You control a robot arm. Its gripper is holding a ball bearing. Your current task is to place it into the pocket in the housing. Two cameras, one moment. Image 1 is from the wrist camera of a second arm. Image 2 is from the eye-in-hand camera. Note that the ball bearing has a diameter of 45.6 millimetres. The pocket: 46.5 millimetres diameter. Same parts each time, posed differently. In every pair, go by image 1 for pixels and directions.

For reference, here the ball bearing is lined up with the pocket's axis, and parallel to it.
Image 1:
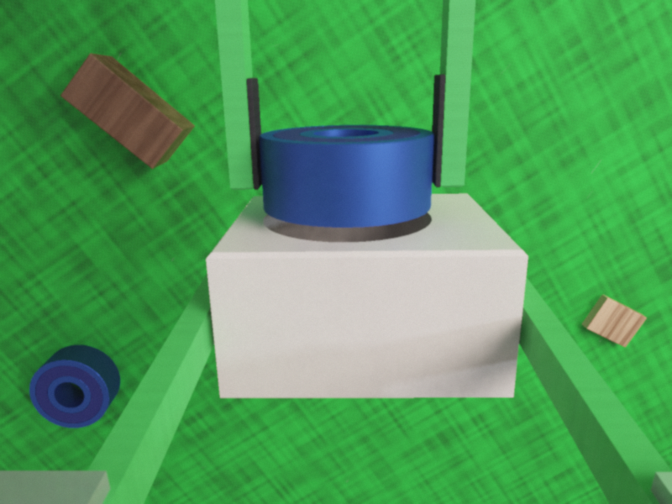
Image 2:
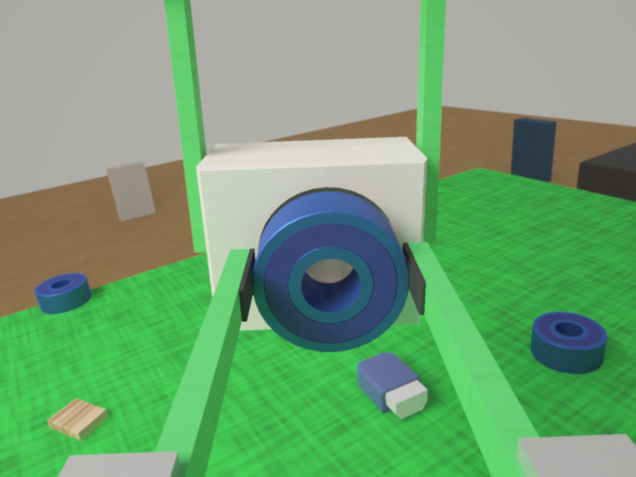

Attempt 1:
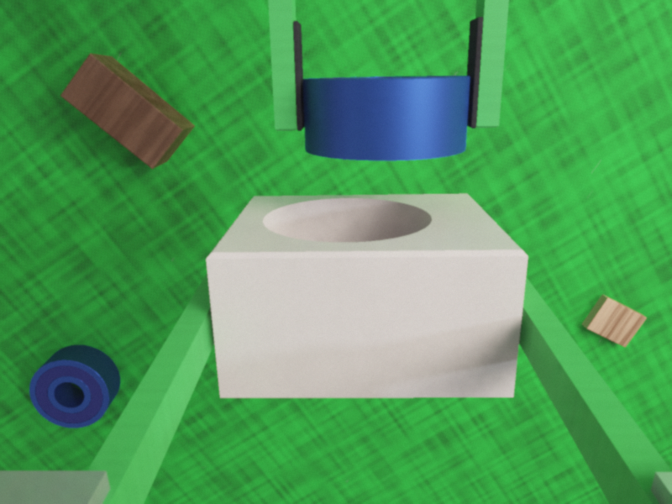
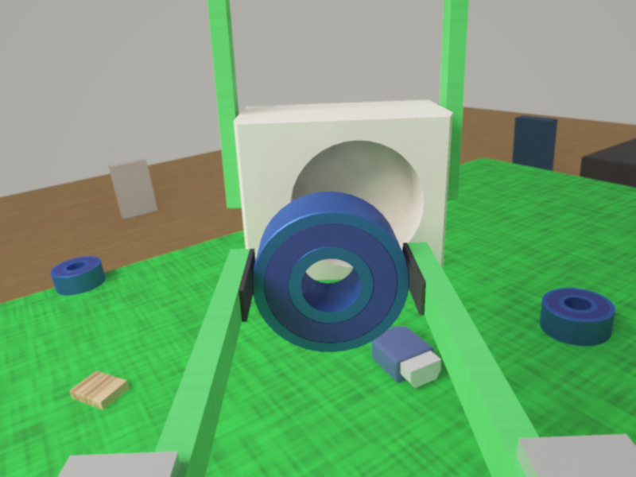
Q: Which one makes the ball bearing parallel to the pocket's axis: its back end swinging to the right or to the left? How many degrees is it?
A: 0°
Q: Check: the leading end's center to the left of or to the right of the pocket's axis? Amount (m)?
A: 0.0105 m right
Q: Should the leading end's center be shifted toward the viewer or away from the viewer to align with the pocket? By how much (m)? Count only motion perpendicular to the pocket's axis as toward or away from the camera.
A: 0.0121 m toward
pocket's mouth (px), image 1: [347, 217]
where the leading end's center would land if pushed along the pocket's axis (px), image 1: [383, 206]
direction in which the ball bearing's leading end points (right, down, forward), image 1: [0.02, 0.95, 0.32]

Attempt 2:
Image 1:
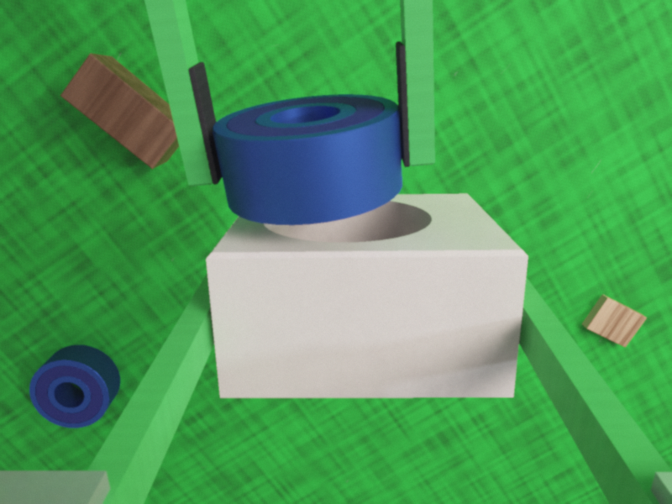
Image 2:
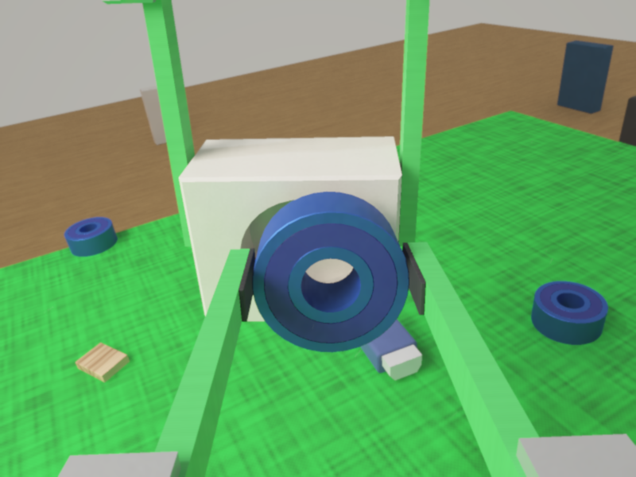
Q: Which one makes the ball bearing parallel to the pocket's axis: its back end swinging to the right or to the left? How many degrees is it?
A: 5° right
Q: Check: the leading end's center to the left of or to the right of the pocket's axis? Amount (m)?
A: 0.0085 m left
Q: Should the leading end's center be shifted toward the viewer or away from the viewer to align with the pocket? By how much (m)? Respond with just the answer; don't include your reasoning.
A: 0.0059 m away
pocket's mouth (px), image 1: [347, 217]
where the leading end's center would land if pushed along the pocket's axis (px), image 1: [315, 223]
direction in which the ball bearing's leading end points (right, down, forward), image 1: [0.10, 0.89, 0.45]

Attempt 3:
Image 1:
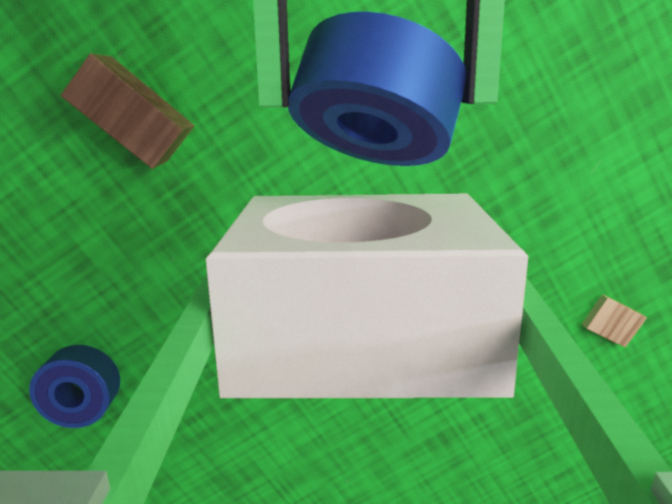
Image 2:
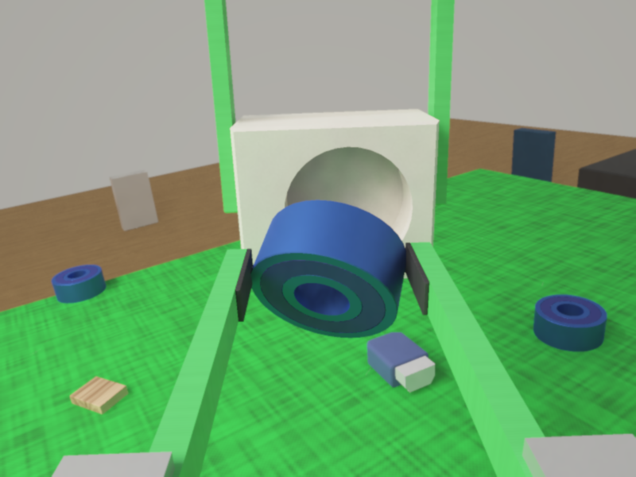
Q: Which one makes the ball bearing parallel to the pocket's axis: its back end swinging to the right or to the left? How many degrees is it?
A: 16° left
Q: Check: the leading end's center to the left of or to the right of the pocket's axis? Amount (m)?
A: 0.0056 m right
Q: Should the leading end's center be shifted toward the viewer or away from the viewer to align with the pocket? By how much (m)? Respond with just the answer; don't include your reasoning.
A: 0.0057 m toward
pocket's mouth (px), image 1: [347, 217]
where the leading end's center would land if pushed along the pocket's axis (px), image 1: [367, 211]
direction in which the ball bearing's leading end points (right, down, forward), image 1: [-0.27, 0.94, -0.20]
